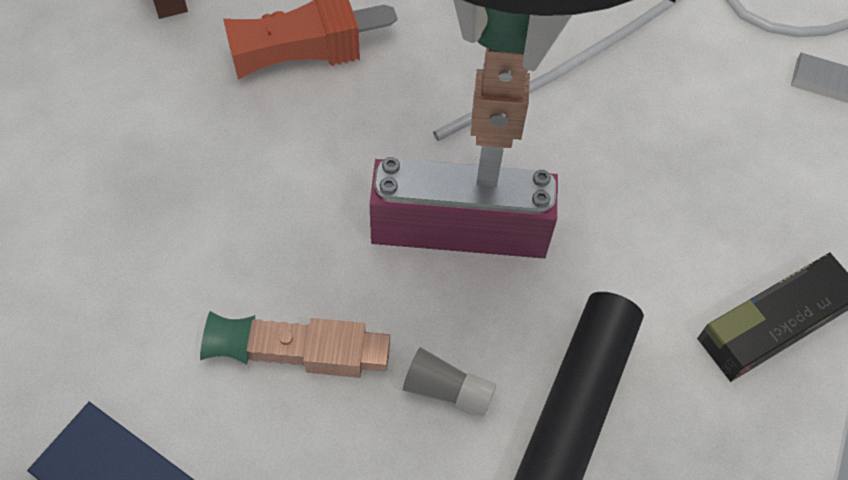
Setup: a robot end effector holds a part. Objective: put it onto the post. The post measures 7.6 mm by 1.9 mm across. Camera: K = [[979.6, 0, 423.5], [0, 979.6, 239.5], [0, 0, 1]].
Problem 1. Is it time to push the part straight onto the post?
Yes. It's lined up and straight, so push it straight on.
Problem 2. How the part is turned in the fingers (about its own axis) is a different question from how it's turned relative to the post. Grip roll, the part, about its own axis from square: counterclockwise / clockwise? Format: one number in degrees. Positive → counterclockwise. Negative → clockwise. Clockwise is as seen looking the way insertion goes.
25.8
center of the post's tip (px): [492, 147]
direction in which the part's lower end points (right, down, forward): [-0.03, 0.47, 0.88]
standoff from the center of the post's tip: 5.3 mm
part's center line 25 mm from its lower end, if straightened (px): [501, 94]
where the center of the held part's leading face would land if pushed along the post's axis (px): [492, 147]
